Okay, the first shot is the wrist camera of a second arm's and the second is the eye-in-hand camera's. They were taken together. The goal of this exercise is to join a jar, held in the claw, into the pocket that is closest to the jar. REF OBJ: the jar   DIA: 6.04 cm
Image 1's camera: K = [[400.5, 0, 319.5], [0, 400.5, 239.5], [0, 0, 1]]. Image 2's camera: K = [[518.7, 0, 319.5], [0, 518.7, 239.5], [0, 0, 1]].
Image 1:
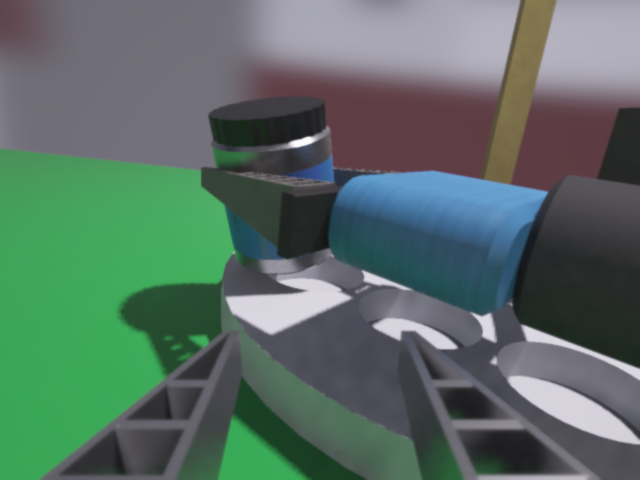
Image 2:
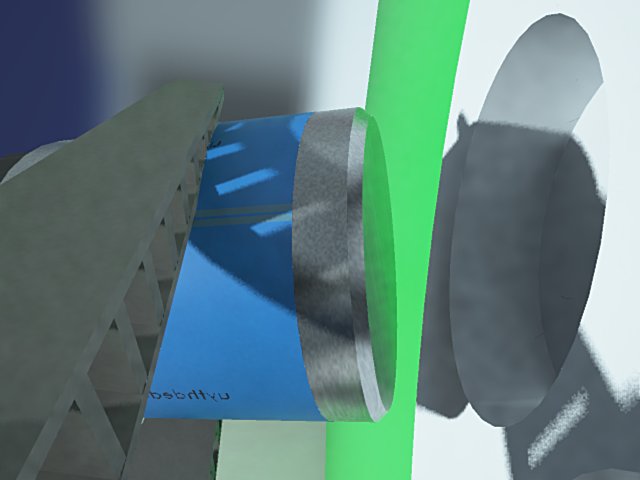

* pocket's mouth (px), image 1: [314, 269]
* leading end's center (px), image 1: [287, 248]
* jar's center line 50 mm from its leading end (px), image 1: [275, 166]
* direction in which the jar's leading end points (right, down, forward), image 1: [0.09, 0.88, 0.47]
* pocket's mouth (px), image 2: [501, 223]
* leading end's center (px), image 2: [383, 261]
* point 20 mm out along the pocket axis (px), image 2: [378, 208]
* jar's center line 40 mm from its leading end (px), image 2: [197, 270]
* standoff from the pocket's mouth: 16 mm
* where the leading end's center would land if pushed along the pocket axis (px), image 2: [464, 271]
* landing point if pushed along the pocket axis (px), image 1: [285, 273]
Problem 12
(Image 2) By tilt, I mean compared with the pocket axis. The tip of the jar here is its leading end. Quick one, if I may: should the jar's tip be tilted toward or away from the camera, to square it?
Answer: Away
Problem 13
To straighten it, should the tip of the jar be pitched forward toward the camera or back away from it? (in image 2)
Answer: The tip should be pitched back away from the camera.
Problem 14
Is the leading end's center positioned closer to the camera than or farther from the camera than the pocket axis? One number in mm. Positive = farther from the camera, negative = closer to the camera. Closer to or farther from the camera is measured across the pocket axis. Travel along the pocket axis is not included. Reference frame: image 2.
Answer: 18
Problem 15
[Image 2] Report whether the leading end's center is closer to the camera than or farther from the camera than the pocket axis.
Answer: farther
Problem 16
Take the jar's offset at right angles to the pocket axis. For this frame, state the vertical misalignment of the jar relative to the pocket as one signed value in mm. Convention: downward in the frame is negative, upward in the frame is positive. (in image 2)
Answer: -9 mm
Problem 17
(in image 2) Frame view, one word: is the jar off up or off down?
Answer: down
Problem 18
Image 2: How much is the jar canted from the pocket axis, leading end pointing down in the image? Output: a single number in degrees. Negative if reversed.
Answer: -10
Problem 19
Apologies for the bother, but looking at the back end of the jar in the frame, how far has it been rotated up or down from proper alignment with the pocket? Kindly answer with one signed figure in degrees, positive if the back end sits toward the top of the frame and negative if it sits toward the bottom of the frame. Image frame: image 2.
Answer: -10°
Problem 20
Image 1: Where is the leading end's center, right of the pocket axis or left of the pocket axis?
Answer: left
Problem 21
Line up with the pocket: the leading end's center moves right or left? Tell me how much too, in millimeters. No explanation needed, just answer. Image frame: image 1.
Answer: right, 18 mm
